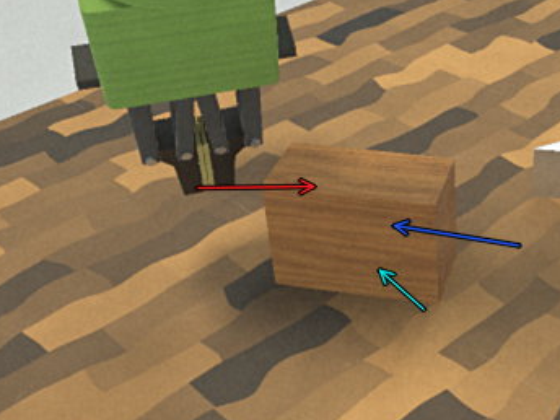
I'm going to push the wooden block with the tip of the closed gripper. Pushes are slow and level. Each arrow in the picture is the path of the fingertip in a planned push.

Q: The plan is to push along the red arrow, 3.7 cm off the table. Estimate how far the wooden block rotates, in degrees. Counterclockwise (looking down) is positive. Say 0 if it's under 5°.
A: -15
